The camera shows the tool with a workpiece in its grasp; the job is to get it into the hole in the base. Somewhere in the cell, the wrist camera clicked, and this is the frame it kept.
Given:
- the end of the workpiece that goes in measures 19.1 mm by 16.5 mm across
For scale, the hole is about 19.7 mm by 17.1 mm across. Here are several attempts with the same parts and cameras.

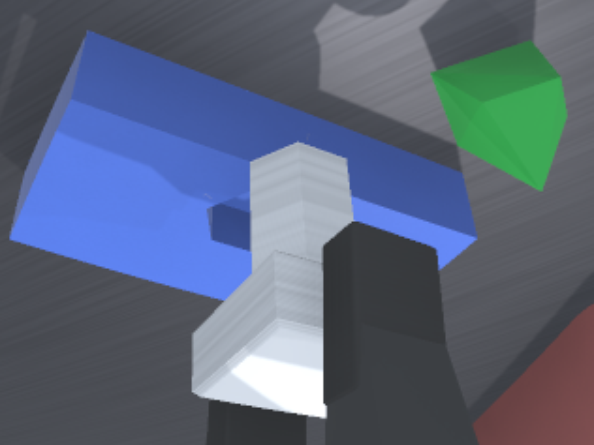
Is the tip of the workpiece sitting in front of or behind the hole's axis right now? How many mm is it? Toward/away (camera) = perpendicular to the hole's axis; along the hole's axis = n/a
13 mm in front
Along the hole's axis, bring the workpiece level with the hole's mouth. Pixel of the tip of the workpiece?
(297, 176)

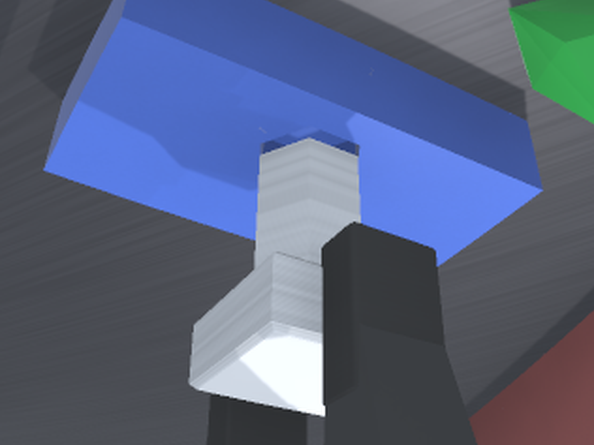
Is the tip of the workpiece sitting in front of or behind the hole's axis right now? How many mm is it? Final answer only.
0 mm
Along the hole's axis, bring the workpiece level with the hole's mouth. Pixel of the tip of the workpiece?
(308, 162)

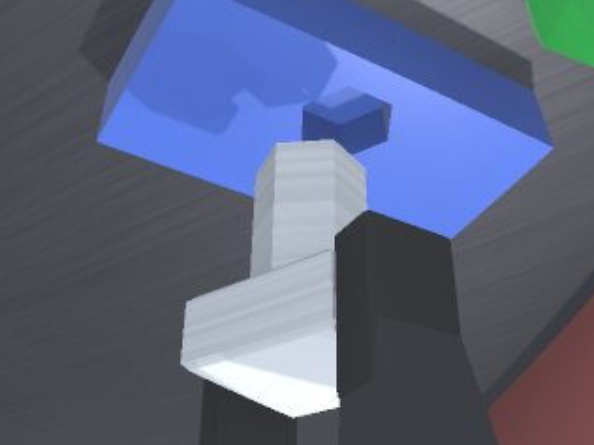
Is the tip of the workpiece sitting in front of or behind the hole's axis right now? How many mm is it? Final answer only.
6 mm in front
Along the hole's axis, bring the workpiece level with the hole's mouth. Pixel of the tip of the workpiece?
(306, 105)

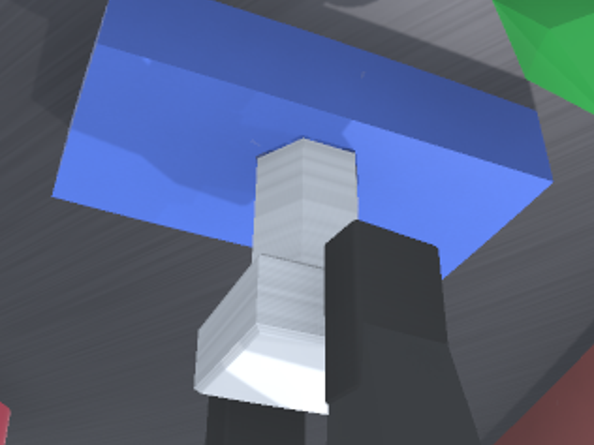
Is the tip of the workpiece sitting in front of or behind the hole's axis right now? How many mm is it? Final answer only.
0 mm
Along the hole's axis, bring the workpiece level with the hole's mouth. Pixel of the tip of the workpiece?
(308, 170)

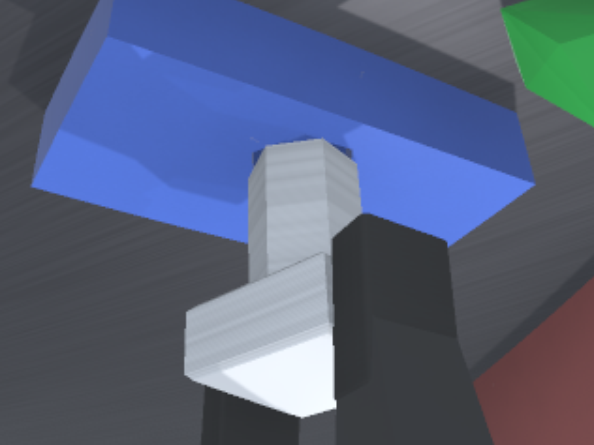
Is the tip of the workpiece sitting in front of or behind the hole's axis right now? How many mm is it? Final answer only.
0 mm
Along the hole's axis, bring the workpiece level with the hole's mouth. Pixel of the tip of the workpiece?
(302, 168)

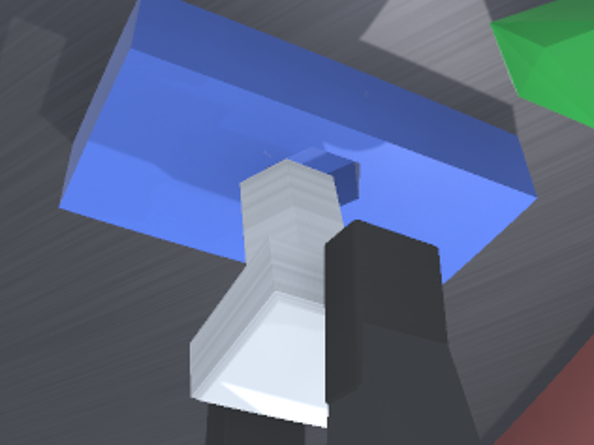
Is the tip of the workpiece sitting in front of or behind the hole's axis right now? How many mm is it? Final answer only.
1 mm in front
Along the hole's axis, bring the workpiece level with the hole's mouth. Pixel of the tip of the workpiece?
(286, 183)

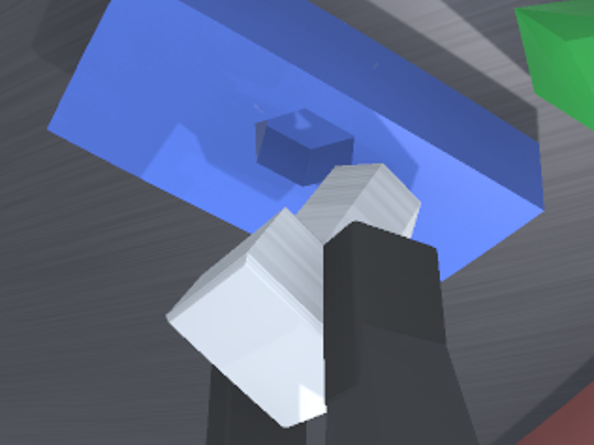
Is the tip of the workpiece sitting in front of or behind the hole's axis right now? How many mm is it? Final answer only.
7 mm behind
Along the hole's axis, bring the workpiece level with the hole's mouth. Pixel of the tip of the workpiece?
(374, 189)

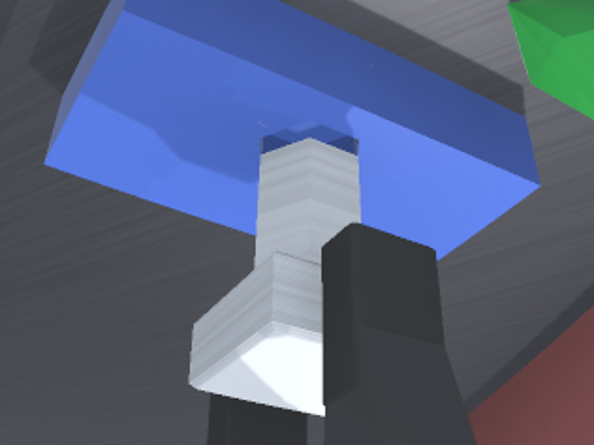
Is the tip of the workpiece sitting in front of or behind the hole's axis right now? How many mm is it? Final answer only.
0 mm
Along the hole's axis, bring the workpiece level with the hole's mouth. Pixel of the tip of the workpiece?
(308, 156)
